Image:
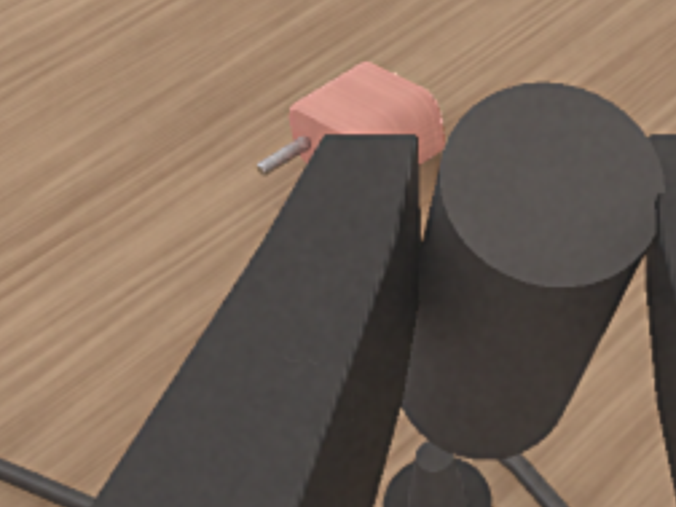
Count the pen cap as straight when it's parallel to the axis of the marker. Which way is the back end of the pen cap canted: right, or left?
It's canted right.
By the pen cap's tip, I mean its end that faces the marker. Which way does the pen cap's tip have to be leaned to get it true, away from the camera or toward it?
Toward
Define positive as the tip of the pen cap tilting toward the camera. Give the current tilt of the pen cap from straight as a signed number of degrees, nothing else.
-15
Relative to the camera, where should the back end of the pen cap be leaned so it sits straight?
Away from the camera
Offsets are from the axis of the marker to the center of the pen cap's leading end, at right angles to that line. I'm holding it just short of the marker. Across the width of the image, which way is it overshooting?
To the right.
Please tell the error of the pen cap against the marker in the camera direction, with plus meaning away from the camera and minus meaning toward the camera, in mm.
+1.0 mm
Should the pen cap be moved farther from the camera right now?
No
